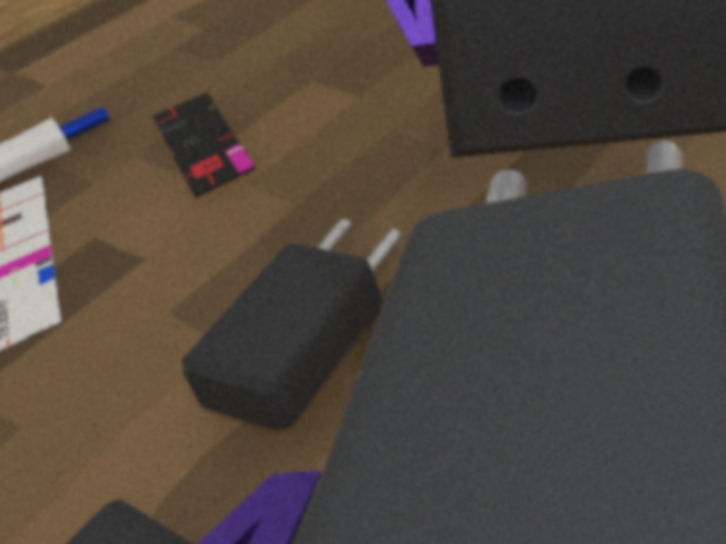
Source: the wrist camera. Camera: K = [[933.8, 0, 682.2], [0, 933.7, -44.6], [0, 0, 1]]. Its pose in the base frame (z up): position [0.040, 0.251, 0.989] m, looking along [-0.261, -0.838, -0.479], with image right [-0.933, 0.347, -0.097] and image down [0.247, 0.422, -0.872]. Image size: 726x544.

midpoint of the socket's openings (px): (581, 90)
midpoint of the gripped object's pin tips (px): (586, 169)
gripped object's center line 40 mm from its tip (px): (564, 439)
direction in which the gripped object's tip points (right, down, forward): [-0.05, -0.33, 0.94]
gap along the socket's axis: 28.6 mm
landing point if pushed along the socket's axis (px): (583, 71)

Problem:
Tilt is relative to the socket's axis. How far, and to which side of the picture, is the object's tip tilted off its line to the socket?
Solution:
3.4° to the right

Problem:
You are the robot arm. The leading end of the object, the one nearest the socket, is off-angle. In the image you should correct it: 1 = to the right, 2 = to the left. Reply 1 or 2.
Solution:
2

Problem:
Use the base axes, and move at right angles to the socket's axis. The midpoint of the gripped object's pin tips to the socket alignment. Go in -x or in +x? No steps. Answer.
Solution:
+x

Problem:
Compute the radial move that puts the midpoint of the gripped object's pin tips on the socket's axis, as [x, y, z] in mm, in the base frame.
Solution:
[1.0, 0.4, -3.1]

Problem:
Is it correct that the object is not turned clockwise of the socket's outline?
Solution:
Yes

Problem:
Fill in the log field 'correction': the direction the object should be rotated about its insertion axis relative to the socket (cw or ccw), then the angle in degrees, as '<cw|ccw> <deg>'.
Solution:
cw 7.8

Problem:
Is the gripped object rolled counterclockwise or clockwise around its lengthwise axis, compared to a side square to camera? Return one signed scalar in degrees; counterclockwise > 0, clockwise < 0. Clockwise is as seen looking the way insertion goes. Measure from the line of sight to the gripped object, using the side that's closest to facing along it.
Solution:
16.1

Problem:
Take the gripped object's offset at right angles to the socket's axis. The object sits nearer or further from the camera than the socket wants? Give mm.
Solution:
Nearer, 3.2 mm.

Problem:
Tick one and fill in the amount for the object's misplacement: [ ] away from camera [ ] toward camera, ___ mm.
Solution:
Toward camera, 3.2 mm

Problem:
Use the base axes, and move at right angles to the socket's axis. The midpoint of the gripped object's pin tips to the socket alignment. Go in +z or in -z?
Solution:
-z

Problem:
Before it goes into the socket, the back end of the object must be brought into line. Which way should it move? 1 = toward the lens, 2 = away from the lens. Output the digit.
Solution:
1

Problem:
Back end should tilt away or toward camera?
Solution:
toward

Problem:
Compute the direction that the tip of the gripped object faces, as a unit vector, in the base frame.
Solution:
[-0.28, -0.95, -0.16]
